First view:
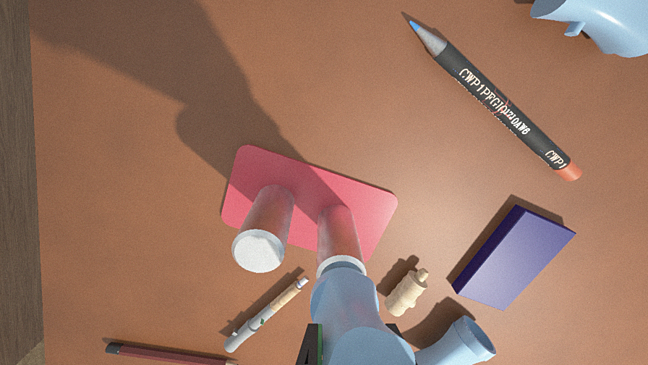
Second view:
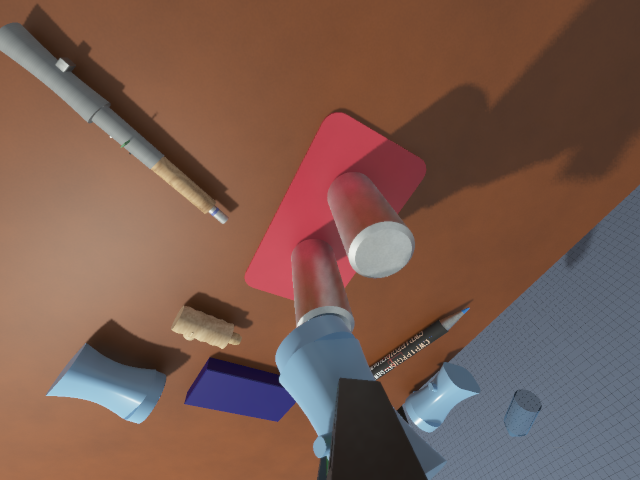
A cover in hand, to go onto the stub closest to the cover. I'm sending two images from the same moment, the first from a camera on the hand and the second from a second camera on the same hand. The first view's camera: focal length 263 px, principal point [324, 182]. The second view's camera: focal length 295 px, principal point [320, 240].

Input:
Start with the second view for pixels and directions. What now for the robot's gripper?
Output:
Tilt the cover's tail end 20 deg left and 7 deg to the near side, pivoting on its leading end. Shift the cover 7 mm right and 2 mm to the far side. Then slide it straight on.
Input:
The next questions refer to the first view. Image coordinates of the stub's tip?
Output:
[341, 278]
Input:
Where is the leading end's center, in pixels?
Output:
[342, 299]
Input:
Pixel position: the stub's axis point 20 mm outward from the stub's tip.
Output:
[344, 311]
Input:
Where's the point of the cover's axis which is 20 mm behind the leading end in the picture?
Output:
[347, 320]
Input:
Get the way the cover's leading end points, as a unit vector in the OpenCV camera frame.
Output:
[-0.04, -0.02, 1.00]
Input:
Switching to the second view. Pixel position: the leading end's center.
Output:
[311, 343]
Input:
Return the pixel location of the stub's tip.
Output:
[326, 331]
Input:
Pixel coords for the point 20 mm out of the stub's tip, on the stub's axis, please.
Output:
[334, 372]
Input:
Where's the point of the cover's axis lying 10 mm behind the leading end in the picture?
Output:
[323, 363]
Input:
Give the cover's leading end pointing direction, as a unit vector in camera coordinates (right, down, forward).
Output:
[-0.47, -0.53, 0.70]
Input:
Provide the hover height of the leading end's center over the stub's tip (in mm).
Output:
6
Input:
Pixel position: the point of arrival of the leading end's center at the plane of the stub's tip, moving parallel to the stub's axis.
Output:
[309, 331]
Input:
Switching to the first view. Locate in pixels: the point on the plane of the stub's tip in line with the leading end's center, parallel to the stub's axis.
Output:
[341, 289]
